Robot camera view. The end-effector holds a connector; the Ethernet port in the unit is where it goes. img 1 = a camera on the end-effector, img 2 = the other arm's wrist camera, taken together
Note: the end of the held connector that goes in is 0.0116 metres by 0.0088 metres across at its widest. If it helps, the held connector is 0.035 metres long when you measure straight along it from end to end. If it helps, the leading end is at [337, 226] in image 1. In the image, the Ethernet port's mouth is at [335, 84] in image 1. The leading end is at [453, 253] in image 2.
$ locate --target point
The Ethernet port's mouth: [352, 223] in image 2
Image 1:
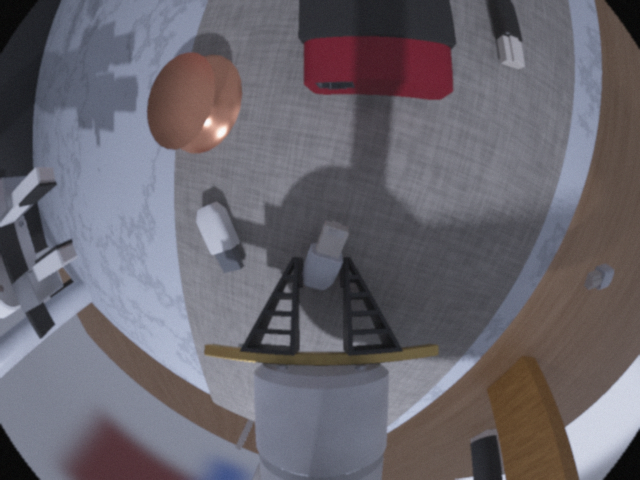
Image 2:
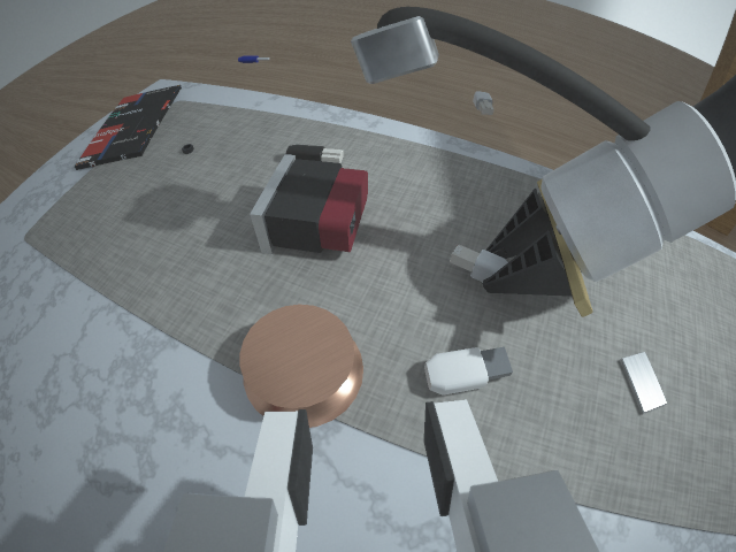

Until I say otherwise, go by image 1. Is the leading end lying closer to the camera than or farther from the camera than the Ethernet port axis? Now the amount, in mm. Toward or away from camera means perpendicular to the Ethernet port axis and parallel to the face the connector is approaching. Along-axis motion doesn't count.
Farther, 12.4 mm

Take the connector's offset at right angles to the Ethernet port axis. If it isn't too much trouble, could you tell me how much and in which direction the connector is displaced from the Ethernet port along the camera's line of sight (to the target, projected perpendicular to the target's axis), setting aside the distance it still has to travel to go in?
12.4 mm away from the camera

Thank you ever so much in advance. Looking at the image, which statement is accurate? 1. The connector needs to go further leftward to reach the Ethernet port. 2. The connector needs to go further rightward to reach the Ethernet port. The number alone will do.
1

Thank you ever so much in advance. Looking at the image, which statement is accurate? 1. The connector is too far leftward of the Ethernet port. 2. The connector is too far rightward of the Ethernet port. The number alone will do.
2

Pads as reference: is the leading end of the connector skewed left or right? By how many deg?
Right, 18.5°
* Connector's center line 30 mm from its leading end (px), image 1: [317, 275]
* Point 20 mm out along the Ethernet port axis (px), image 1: [335, 134]
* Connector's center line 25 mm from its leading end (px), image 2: [491, 269]
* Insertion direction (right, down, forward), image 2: [-0.98, -0.15, 0.13]
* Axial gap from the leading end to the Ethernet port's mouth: 62.0 mm
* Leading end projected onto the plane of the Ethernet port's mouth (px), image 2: [353, 237]
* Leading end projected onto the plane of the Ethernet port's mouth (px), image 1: [339, 92]

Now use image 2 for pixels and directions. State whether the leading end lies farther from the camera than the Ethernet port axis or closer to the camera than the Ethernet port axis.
Farther

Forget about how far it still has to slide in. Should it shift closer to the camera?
Yes

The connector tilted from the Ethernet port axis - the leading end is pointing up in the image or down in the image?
Up

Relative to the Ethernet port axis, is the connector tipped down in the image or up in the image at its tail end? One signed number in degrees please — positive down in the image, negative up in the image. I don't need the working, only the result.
13.7
